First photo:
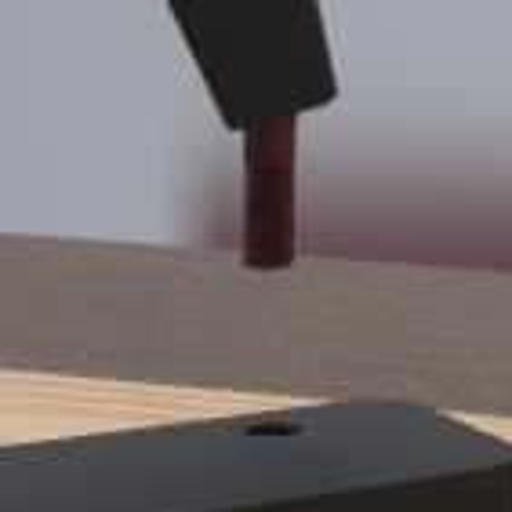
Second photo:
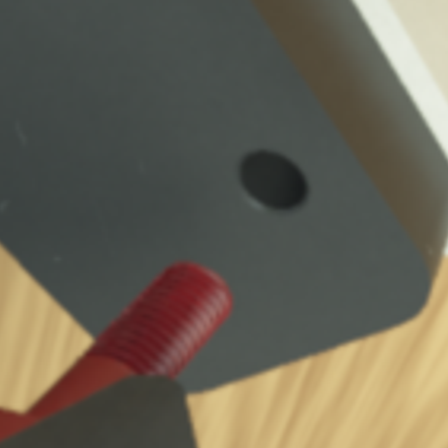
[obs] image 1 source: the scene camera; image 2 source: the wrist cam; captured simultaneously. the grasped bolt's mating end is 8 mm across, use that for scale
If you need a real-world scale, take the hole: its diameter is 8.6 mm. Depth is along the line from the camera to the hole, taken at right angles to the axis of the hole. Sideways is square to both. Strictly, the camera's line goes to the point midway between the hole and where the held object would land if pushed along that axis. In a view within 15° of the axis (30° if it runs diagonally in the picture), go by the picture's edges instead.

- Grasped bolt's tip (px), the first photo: (268, 263)
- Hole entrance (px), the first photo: (273, 429)
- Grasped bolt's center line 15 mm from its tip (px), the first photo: (269, 173)
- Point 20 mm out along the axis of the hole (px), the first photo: (276, 306)
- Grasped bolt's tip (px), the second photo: (198, 290)
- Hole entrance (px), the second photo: (271, 183)
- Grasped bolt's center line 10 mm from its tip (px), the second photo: (149, 344)
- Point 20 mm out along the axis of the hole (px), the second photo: (217, 266)
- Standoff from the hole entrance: 0.0268 m
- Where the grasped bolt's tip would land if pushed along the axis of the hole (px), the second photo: (274, 174)
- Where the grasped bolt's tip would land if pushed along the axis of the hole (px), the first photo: (264, 428)

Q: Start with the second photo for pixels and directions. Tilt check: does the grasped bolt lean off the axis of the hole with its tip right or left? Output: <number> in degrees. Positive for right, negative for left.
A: +6

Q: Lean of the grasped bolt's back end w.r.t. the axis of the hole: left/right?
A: Left

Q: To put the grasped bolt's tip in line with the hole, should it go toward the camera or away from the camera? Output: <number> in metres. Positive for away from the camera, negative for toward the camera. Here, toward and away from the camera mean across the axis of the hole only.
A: +0.0015

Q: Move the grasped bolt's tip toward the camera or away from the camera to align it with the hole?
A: Away
